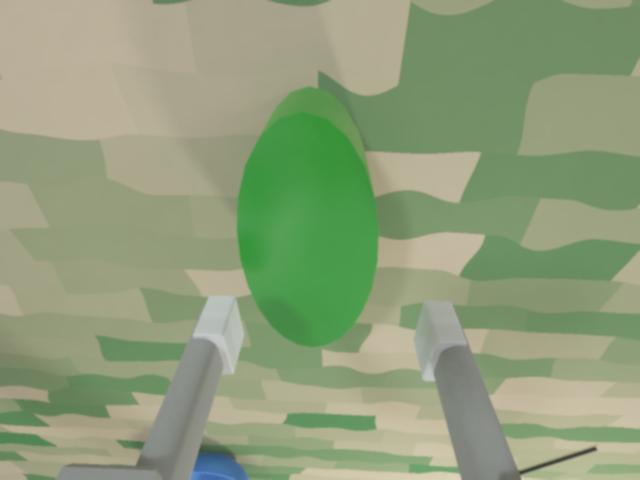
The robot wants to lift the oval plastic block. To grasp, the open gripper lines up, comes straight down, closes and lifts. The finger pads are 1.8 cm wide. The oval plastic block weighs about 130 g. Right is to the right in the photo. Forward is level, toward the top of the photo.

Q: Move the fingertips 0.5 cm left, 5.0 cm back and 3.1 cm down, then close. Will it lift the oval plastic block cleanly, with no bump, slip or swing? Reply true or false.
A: false

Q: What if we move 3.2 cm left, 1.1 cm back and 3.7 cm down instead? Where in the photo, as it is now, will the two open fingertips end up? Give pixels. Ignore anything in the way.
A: (195, 267) and (327, 270)

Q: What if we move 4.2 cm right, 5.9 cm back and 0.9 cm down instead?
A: (349, 385) and (480, 389)

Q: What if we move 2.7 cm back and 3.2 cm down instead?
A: (264, 300) and (393, 303)

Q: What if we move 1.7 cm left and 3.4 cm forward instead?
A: (165, 238) and (378, 242)
